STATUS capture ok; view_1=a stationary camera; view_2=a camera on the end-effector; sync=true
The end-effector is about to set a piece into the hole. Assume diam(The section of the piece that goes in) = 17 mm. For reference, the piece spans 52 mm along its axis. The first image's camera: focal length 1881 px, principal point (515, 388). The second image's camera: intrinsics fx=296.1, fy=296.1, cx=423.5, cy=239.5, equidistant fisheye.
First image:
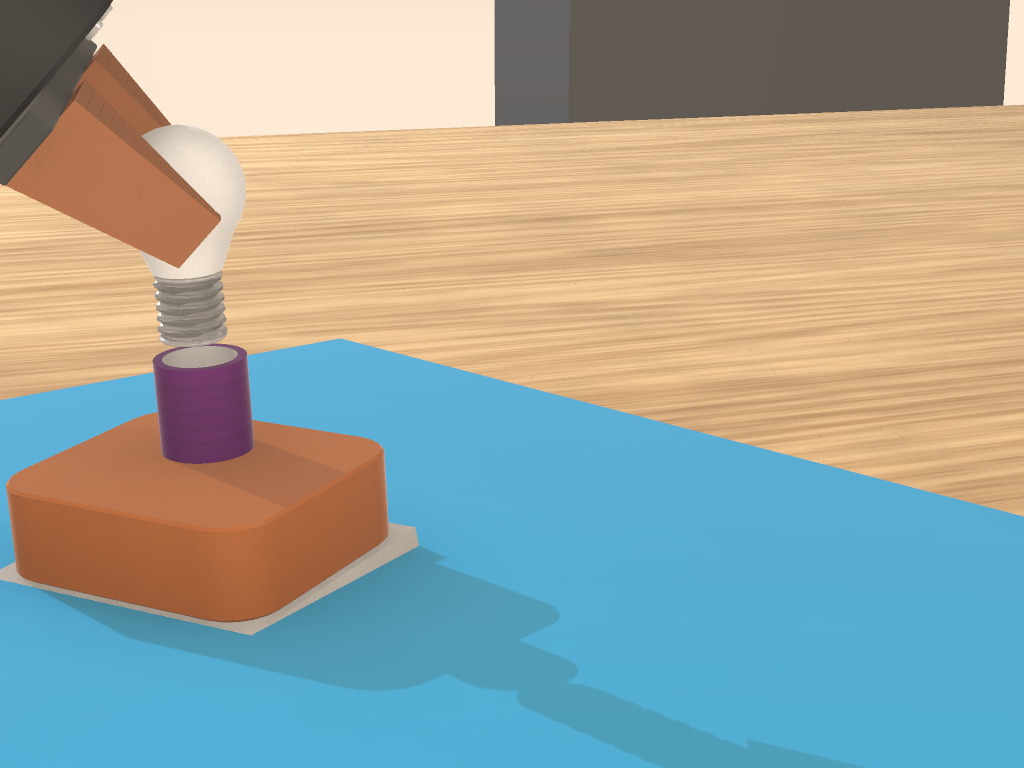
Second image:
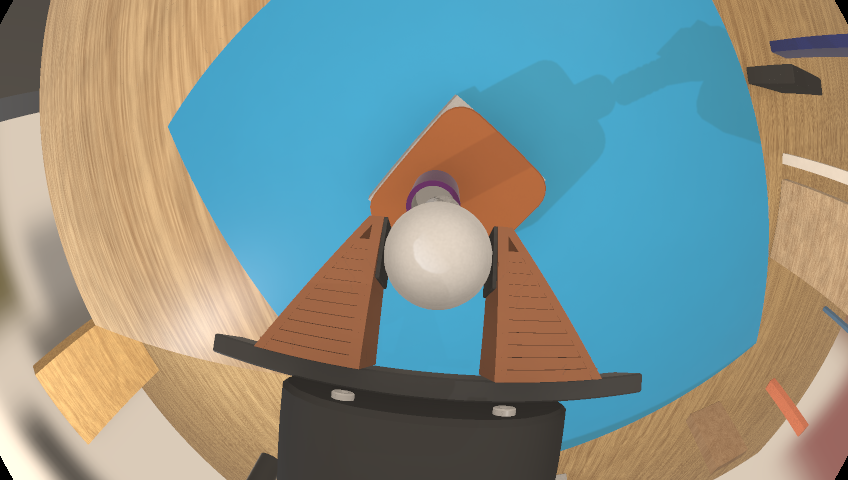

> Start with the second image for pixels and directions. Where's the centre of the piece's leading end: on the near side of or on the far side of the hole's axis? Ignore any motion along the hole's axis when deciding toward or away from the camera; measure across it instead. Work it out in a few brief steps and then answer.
The second image: leading end at (441, 214), hole at (433, 207)
The first image: leading end at (193, 338), hole at (199, 356)
Let g be the gap along the axis, d the offset away from the second image's camera, and s the offset to the right in the second image
s ≈ 3.8 mm
In the second image it looks 2.4 mm out along the axis: 0.31 g + 0.95 d - 0.05 s = 2.4
In the first image it looks 4.7 mm out along the axis: 0.96 g + 0.03 d - 0.28 s = 4.7
Solving: g = 6.0 mm, d = 0.8 mm
So: far side
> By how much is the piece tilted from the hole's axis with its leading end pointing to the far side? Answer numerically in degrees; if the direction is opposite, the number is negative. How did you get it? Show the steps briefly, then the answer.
If it were straight, the piece would be seen about 19° from end-on
It's seen about 19° from end-on
Its back end leans 19 - 19 = 0°
So: 0
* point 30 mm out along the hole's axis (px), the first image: (189, 237)
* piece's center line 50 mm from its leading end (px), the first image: (174, 133)
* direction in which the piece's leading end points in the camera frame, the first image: [0.04, 0.95, 0.31]
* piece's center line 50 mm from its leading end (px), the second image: (435, 281)
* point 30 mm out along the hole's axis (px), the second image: (428, 235)
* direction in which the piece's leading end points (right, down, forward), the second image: [0.08, -0.40, 0.91]
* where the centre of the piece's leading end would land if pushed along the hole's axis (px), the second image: (441, 210)
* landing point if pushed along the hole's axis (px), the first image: (195, 361)
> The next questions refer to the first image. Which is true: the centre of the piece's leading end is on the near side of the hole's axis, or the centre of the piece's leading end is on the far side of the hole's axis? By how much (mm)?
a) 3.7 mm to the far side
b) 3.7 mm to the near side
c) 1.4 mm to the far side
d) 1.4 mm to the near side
b
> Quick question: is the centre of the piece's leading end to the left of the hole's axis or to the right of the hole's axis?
left
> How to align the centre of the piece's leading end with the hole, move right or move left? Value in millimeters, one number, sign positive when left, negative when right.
-1.1
